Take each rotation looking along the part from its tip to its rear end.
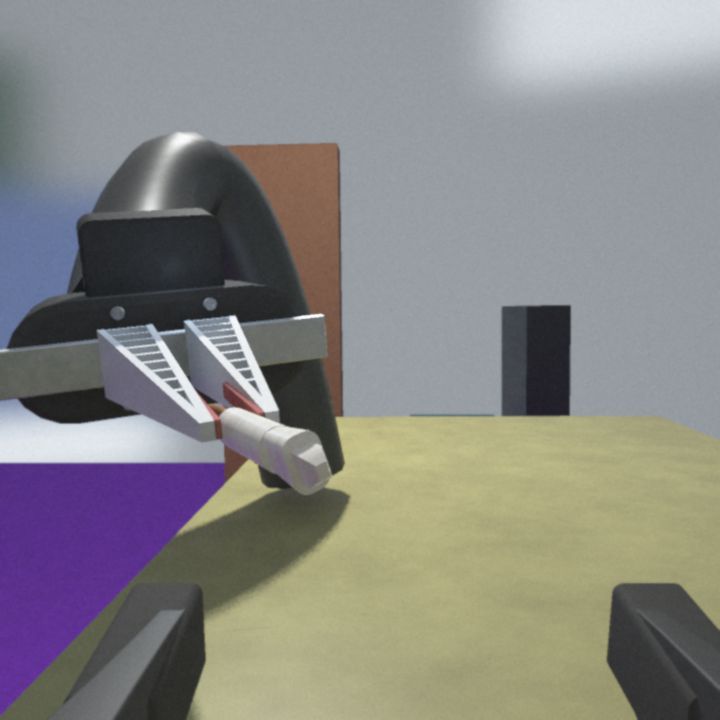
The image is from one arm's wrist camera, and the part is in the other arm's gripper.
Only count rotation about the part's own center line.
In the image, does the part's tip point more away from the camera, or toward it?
Toward

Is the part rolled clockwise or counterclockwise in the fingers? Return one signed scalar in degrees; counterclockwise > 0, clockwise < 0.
14
